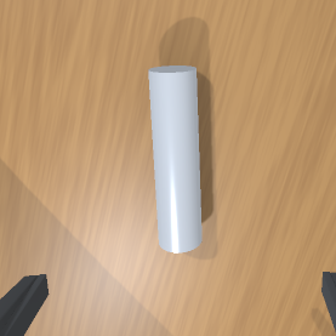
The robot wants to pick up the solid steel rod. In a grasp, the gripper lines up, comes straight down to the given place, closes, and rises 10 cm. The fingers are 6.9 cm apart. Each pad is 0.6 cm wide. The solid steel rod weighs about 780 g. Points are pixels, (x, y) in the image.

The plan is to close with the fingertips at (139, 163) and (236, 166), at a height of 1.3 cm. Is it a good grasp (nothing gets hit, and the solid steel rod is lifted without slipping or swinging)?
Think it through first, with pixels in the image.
Way in: clear.
The fingers overlap it by 1.9 cm from their tips.
Width at the pads: 3.2 cm
Once gripped, the pads press on it head-on.
Weight: about 780 g
Center of mass: (176, 158), 0.6 cm horizontally from the middle of where it's gripped
The pads can hold that.
Answer: Yes.
